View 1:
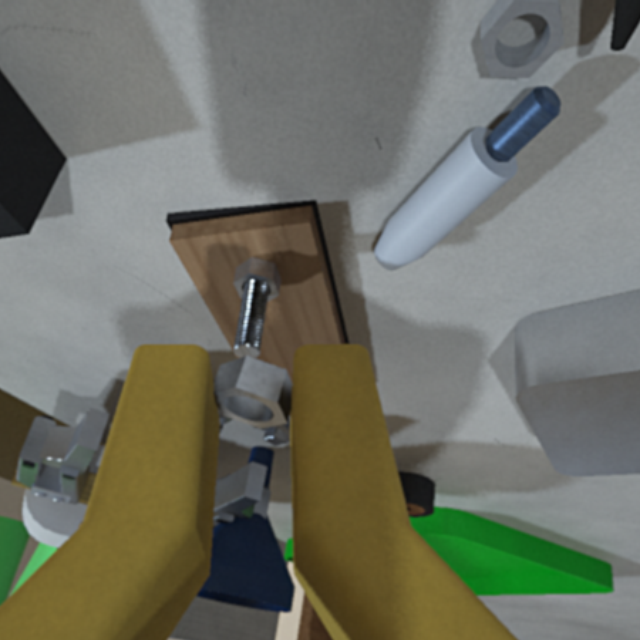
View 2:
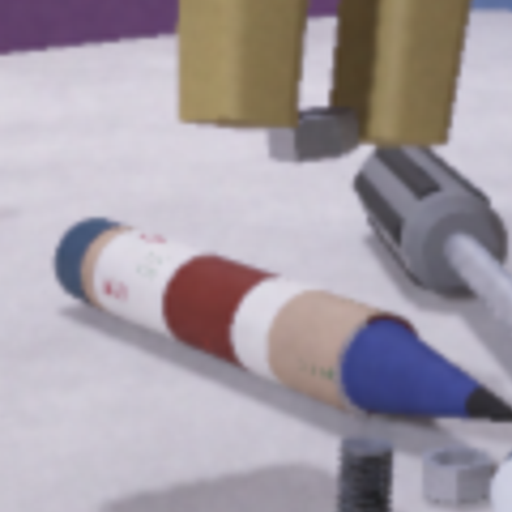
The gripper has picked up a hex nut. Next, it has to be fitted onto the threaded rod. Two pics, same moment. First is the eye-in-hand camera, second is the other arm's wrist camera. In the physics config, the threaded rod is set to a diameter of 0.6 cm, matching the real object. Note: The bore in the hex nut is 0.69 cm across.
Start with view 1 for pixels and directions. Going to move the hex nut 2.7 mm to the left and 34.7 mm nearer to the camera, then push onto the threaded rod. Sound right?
Not yet. That move goes the wrong way. Tilt the hex nut's rear end 9° to the right, pivoting on its leading end. Shift the hex nut 2.7 mm to the left and 34.7 mm further from the camera. Then push it straight on.
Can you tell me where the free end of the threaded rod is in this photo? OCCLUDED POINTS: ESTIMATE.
[246, 352]
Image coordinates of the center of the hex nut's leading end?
[259, 377]
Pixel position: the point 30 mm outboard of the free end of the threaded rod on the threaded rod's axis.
[226, 481]
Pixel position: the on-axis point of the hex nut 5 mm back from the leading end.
[248, 408]
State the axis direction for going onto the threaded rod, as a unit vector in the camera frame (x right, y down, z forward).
[0.11, -0.89, 0.43]
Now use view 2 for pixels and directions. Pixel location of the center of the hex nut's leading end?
[314, 155]
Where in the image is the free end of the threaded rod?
[366, 443]
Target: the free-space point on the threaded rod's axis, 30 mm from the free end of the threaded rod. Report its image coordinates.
[380, 155]
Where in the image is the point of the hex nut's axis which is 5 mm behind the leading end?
[310, 114]
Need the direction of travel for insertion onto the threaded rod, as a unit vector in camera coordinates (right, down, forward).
[-0.05, 0.99, 0.14]
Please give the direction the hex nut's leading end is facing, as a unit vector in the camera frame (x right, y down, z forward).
[0.08, 0.97, 0.21]
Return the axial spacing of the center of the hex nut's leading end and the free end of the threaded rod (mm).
25.9
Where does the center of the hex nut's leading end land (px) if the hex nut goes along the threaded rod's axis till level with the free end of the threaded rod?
[306, 364]
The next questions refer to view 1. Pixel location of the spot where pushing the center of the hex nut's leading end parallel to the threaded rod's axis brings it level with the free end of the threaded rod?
[278, 238]
